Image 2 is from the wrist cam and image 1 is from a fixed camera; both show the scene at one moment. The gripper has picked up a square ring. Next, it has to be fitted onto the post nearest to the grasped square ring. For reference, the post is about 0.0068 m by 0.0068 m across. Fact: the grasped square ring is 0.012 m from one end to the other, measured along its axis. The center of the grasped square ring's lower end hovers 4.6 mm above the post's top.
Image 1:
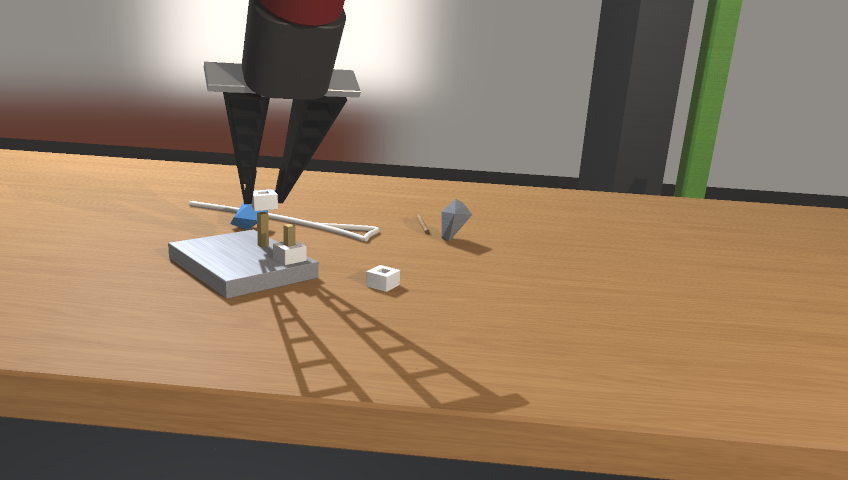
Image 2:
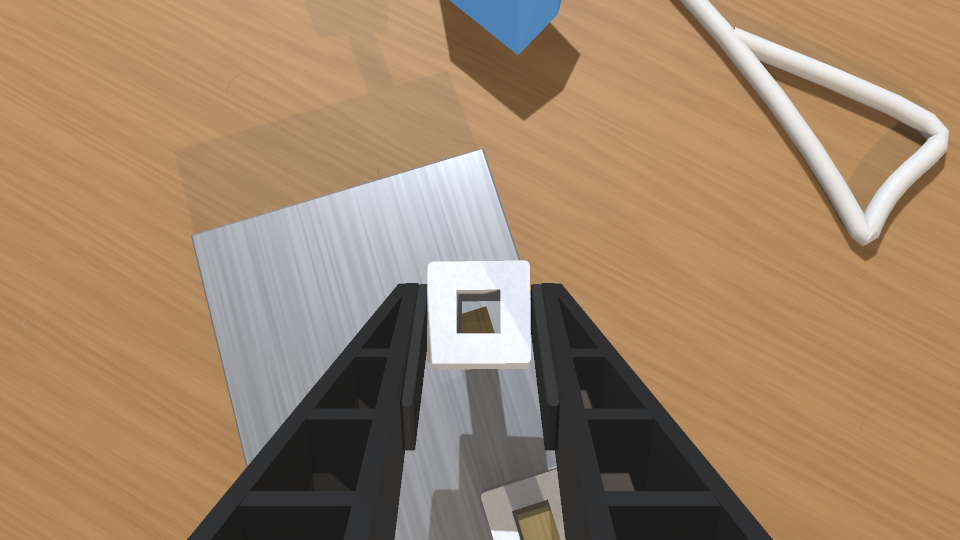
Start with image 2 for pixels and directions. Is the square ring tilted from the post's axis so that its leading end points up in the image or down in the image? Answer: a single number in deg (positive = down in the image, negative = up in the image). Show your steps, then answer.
Leading end at (482, 321)
10 mm back along its center line: (479, 313)
If it were straight, that would be at (481, 313)
The difference has a component of 0.0 px down in the image
At about 5.22 px/mm, that's 0.0 / 5.22 = 0.0 mm
Its back end leans asin(0.0 / 10) = 0° that way
Answer: 0
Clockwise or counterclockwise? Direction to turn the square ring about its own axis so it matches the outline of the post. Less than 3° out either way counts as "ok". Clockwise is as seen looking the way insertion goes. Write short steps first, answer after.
Across its leading end, its midline runs from (434, 321) to (530, 320)
Matched to the post, that would run from (436, 335) to (527, 306)
So it's rolled about 17° clockwise
Answer: Counterclockwise
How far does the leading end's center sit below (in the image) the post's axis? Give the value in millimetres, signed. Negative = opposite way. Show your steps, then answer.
Leading end at (482, 321), post at (475, 326)
Gap along the axis ≈ 4.6 mm
Pushed straight on, it lands at (482, 324)
Its miss has a component of 1.7 px up in the image
Scale that way ≈ 4.78 px/mm
Offset = 1.7 / 4.78 = 0.4 mm
Answer: -0.4
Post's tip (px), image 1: (262, 213)
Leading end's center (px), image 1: (264, 207)
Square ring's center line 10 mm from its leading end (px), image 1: (263, 195)
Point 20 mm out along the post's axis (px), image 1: (262, 189)
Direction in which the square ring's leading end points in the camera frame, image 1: [-0.02, 0.95, 0.31]
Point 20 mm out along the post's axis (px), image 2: (473, 310)
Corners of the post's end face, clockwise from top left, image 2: (455, 315), (486, 306), (496, 336), (464, 346)
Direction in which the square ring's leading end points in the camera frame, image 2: [0.06, 0.21, 0.98]
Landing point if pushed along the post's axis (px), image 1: (264, 212)
